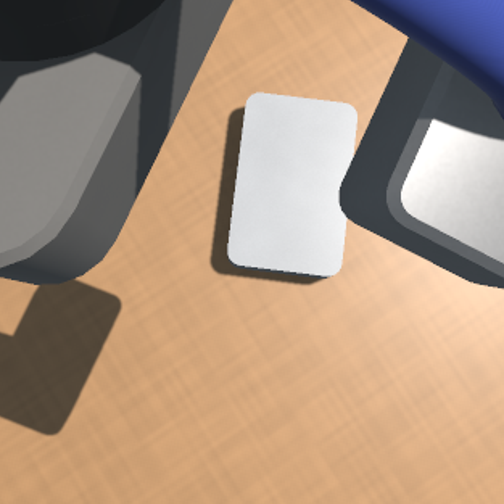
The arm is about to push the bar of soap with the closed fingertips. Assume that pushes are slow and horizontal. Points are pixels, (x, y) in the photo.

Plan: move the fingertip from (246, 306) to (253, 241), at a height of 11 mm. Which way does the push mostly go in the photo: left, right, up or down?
up

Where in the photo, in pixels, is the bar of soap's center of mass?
(291, 186)

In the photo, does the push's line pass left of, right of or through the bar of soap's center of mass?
Left of it

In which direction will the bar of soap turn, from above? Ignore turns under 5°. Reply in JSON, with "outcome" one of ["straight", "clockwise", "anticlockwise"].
{"outcome": "clockwise"}
